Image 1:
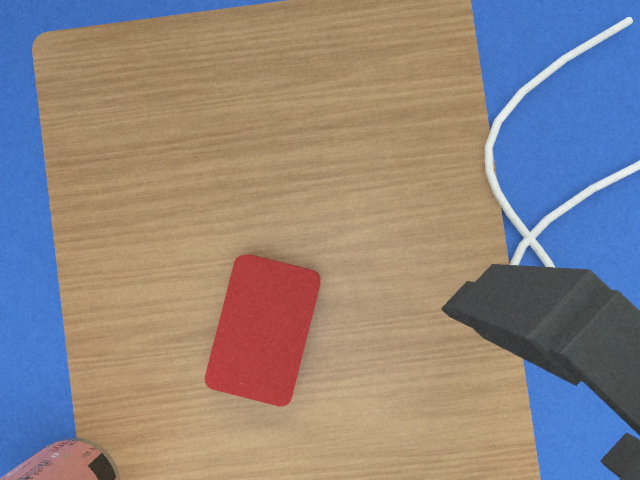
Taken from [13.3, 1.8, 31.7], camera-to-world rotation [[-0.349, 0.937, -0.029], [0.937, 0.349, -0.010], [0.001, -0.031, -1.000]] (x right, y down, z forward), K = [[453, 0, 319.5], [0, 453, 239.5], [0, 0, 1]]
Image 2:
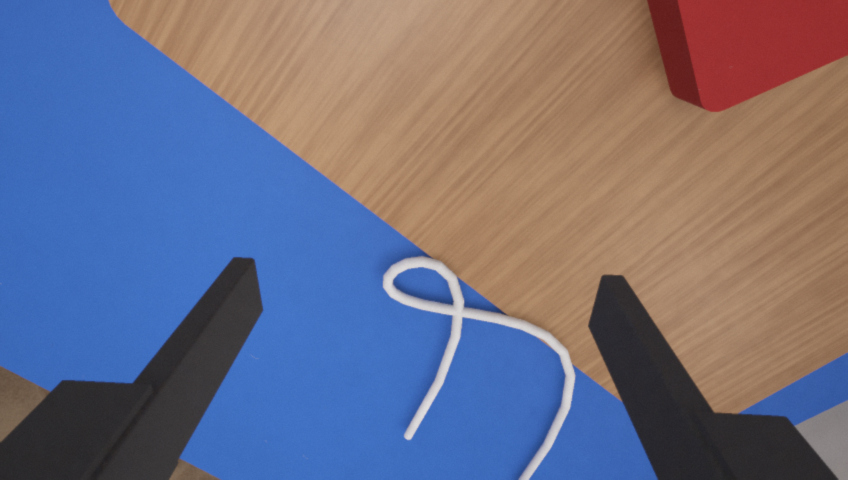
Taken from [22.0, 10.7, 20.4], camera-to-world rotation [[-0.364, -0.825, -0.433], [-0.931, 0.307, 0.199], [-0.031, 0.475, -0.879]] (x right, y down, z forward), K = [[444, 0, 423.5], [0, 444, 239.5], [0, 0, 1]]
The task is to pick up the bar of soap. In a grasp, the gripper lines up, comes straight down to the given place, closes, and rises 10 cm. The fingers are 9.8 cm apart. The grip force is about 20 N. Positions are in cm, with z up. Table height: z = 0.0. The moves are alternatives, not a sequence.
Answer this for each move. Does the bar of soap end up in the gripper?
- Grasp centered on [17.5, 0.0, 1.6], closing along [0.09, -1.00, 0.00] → Yes
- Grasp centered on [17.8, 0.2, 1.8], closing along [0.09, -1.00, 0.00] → Yes
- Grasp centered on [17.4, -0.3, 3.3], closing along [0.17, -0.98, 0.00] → No
